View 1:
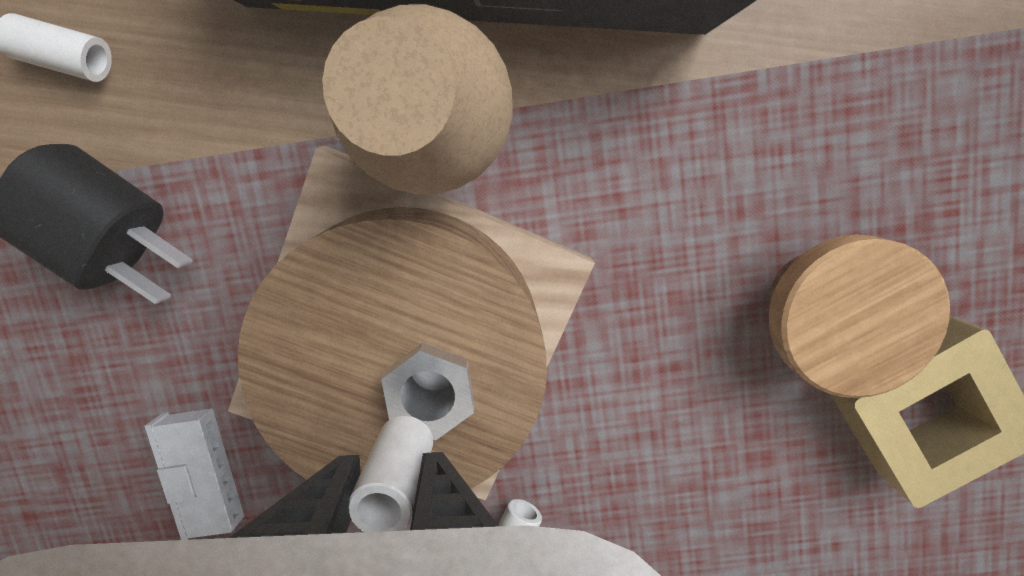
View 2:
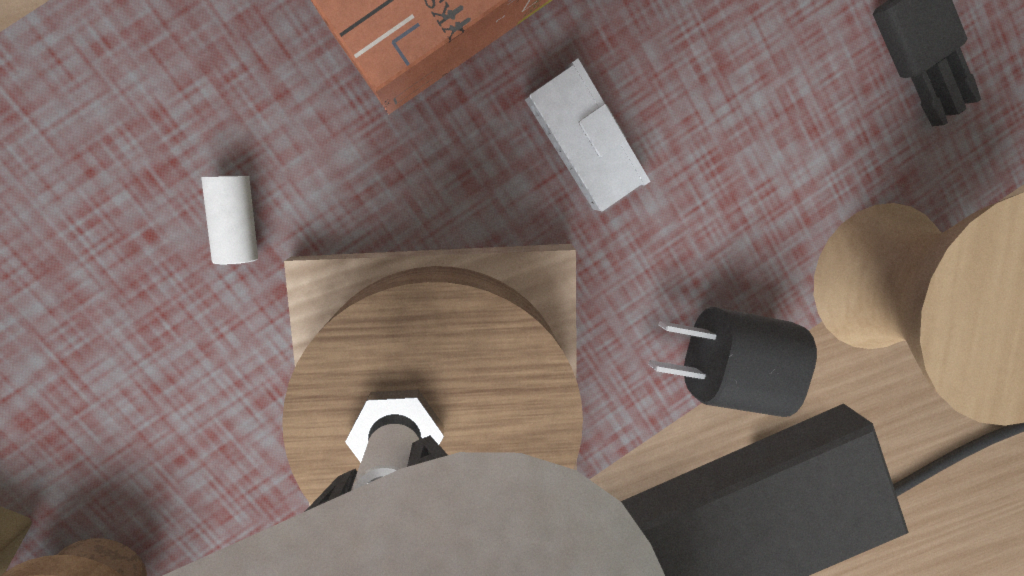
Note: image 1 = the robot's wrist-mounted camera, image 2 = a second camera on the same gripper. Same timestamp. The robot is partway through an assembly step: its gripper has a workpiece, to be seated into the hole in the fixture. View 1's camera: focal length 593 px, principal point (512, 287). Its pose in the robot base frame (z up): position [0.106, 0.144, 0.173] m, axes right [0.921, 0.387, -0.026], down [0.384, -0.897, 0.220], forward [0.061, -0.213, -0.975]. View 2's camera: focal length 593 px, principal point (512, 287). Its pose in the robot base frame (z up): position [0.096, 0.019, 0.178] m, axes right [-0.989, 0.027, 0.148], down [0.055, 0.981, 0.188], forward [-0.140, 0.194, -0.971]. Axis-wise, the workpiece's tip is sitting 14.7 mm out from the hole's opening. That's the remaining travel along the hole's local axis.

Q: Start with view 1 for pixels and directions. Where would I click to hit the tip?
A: (406, 439)
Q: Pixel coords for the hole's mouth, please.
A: (427, 396)
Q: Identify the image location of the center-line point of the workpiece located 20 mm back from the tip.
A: (383, 500)
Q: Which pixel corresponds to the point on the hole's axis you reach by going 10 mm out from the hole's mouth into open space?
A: (423, 415)
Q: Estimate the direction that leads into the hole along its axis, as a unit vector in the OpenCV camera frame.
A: [-0.04, -0.25, 0.97]
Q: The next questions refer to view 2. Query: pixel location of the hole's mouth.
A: (394, 439)
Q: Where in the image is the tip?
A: (393, 450)
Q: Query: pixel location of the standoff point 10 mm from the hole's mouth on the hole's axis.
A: (389, 458)
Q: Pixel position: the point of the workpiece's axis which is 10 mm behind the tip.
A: (389, 468)
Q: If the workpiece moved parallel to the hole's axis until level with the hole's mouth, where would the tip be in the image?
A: (401, 421)
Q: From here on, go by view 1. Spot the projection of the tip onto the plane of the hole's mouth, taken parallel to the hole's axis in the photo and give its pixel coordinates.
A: (414, 409)
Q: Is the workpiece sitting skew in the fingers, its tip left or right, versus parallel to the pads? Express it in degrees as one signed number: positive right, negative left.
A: +6
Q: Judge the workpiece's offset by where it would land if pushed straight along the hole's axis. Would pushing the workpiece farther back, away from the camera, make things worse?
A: Yes
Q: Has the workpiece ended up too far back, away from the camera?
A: Yes
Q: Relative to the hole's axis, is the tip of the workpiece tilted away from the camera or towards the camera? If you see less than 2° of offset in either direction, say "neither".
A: Towards
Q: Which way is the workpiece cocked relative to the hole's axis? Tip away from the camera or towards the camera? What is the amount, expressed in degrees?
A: Towards, 5°
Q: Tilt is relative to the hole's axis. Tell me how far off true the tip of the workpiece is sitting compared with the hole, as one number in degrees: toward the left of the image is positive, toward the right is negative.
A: -3°
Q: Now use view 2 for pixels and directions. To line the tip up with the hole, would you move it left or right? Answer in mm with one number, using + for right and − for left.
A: -0.4
